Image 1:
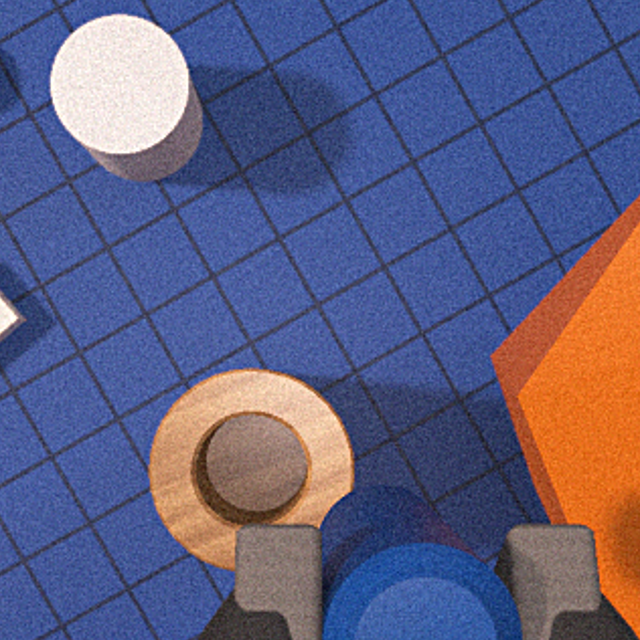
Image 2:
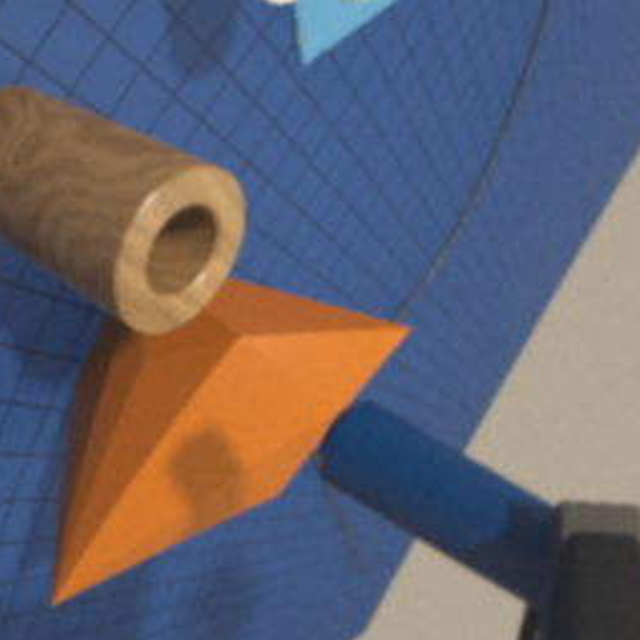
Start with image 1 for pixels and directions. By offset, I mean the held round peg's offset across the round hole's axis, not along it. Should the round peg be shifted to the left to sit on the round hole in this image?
Yes
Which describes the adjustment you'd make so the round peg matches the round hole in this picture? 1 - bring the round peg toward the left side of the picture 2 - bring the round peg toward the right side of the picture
1
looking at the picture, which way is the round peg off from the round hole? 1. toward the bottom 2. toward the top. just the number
1
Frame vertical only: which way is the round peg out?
Toward the bottom
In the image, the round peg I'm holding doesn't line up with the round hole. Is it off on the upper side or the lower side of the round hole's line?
lower
